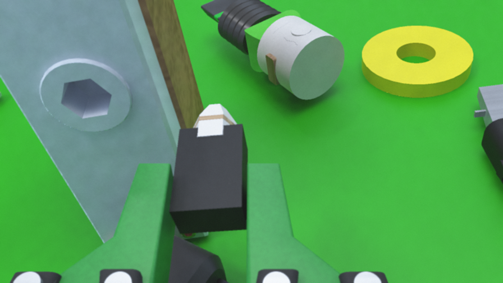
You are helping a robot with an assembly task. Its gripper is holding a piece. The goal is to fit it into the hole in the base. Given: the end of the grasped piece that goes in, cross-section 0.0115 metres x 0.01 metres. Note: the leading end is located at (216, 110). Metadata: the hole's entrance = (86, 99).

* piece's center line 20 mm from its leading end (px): (212, 174)
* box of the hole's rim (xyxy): [61, 79, 111, 117]
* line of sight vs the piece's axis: 47 degrees
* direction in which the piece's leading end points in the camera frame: [0.00, -0.77, 0.64]
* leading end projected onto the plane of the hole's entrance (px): (216, 109)
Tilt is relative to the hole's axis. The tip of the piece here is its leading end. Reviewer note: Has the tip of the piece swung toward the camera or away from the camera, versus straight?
The tip has swung 9° toward the camera.
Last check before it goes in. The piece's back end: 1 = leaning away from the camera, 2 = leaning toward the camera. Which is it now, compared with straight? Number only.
1
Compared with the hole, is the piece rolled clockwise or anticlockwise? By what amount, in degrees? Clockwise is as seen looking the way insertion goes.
clockwise, 1 degree
